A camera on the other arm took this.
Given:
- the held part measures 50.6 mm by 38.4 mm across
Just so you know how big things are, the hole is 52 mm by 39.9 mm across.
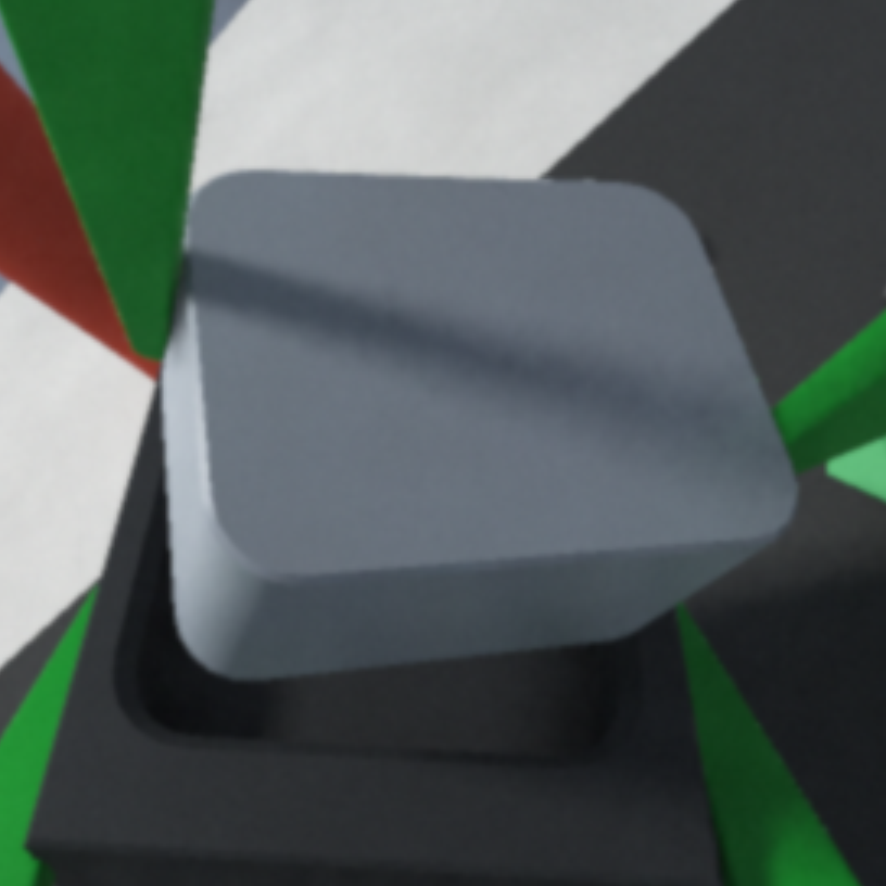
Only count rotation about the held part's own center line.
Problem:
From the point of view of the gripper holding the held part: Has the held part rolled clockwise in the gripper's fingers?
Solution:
no
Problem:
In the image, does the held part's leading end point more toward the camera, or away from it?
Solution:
away
